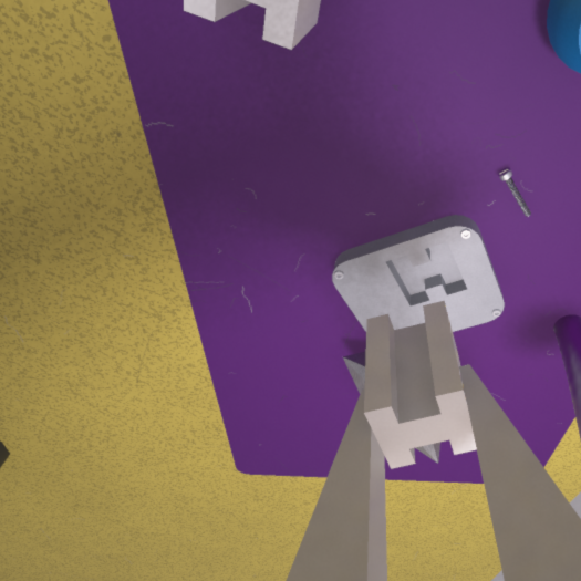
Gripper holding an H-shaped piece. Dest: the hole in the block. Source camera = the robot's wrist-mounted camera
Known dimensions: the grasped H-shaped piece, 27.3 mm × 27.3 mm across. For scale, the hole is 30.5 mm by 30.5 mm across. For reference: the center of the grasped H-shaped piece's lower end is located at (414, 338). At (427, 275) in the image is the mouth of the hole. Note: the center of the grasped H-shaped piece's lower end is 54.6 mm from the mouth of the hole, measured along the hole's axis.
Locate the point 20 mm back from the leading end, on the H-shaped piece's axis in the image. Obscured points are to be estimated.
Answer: (419, 380)
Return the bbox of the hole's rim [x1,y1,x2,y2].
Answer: [388, 244, 465, 303]
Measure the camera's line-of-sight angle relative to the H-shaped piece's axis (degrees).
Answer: 42
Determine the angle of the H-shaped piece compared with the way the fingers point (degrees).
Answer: 0
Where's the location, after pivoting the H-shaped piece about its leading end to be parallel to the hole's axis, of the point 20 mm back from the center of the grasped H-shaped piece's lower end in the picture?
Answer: (415, 384)
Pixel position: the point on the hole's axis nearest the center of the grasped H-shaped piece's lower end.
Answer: (431, 366)
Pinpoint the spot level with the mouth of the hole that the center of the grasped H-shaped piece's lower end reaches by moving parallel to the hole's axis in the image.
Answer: (414, 249)
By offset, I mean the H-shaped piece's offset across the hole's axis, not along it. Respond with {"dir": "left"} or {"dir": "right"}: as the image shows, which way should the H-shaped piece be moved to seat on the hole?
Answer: {"dir": "right"}
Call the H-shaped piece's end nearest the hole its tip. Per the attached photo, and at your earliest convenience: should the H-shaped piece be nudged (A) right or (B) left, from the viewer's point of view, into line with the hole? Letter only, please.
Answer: A
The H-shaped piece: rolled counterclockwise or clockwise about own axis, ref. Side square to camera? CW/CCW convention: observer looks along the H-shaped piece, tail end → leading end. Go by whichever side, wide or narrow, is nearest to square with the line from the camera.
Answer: counterclockwise
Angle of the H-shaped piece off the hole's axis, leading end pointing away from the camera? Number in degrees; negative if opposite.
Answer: 5
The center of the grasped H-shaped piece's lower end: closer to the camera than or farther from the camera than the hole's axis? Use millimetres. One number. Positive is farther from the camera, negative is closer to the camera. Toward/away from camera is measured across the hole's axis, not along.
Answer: -15.7
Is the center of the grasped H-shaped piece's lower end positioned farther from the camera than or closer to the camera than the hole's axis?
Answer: closer
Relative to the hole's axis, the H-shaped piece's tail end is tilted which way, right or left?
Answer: right
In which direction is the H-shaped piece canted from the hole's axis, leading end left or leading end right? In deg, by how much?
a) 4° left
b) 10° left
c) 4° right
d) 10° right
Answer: a
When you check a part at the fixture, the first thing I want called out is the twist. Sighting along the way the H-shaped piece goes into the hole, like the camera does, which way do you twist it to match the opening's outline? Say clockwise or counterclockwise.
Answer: counterclockwise
